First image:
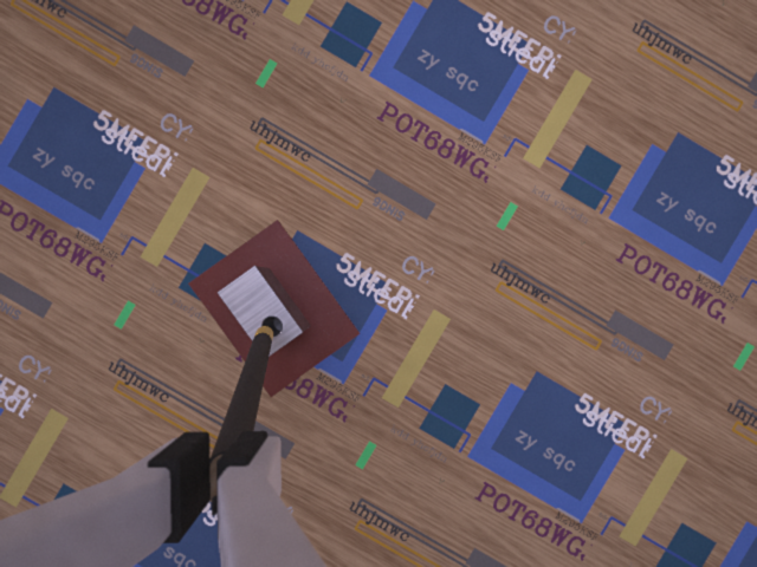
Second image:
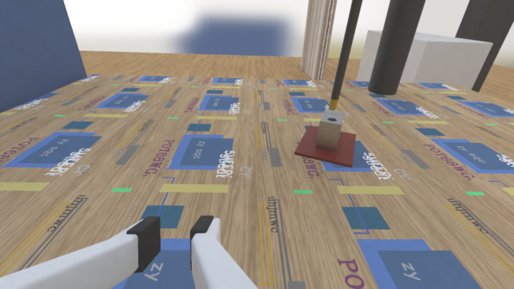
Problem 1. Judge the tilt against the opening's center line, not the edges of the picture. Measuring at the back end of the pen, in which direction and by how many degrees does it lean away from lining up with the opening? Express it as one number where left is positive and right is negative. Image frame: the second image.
-2°

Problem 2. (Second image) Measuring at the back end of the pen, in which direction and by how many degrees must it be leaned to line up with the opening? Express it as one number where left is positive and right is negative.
+2°

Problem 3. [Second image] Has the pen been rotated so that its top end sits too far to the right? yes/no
yes

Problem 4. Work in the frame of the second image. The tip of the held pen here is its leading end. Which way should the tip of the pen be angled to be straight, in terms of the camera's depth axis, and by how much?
Toward the camera, 12°

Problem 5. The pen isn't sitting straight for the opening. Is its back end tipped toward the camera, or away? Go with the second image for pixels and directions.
Toward

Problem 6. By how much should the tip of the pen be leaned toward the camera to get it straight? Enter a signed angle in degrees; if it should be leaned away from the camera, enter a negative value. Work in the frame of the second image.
12°

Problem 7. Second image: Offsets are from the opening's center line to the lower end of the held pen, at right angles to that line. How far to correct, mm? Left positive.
-2.4 mm

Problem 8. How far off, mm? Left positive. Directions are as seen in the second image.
2.4 mm

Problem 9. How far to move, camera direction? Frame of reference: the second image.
1.5 mm away from the camera.

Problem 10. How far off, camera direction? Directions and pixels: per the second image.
1.5 mm too close to the camera.
